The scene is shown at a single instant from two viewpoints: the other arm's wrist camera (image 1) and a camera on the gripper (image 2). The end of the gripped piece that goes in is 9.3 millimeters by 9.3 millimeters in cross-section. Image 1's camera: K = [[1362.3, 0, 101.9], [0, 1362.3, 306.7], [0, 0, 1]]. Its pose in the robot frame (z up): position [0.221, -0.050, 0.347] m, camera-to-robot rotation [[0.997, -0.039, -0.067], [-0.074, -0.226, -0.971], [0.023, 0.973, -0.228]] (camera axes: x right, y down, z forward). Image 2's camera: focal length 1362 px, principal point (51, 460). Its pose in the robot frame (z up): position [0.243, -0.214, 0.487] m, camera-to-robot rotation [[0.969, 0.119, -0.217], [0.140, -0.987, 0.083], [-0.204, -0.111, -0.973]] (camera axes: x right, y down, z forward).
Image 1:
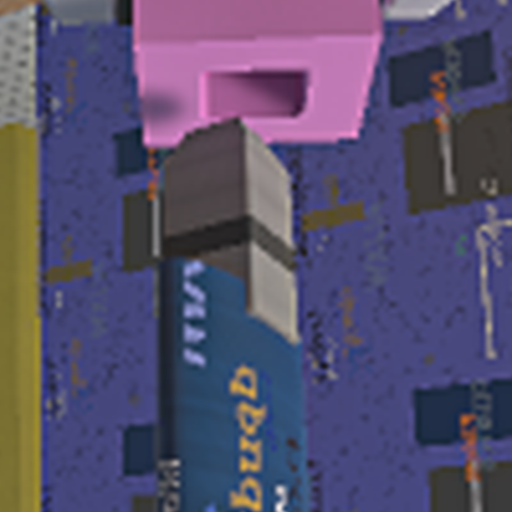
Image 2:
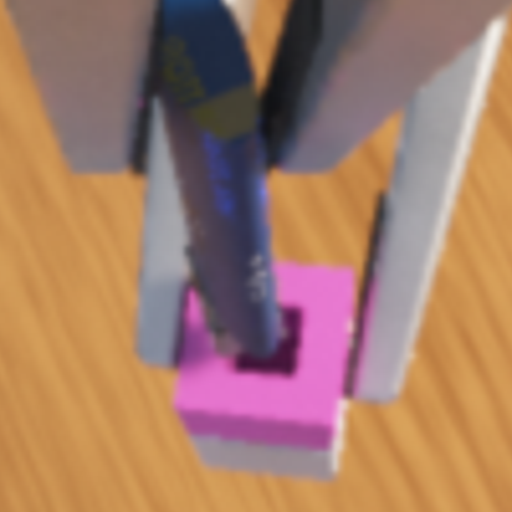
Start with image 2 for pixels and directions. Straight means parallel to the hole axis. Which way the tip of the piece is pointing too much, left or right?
It points too much to the left.
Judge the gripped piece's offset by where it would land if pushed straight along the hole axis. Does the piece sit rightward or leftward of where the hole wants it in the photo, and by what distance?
Leftward, 2.7 mm
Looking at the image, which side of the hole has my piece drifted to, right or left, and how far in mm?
Left, 2.7 mm
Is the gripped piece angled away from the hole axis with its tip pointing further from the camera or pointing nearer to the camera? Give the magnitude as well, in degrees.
5° nearer
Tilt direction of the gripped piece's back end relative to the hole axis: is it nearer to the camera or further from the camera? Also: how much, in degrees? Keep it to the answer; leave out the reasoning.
5° further
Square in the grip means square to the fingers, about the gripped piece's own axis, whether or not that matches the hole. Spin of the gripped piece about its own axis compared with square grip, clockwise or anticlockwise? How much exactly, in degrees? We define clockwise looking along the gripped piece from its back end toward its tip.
18° anticlockwise
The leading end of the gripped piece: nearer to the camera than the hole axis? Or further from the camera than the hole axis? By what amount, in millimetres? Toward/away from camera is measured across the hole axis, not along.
0.9 mm further
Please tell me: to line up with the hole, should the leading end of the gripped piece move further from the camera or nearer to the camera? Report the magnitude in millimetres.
0.9 mm nearer
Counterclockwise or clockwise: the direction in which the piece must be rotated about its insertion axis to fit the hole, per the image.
clockwise
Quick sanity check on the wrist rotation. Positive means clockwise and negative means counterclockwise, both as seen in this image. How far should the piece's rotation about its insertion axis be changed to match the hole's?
29°
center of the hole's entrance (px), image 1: (253, 95)
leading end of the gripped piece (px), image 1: (225, 136)
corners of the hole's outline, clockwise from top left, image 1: (199, 72), (311, 67), (304, 116), (200, 120)
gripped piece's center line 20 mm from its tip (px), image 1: (232, 325)
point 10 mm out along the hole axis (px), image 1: (257, 189)
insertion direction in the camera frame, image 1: [-0.01, -0.95, 0.30]
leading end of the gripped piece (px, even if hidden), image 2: (241, 328)
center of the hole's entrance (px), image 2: (263, 338)
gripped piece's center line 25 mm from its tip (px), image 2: (228, 250)
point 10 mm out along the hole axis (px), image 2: (259, 318)
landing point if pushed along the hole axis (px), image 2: (243, 337)
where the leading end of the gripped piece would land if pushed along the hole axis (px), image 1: (224, 96)
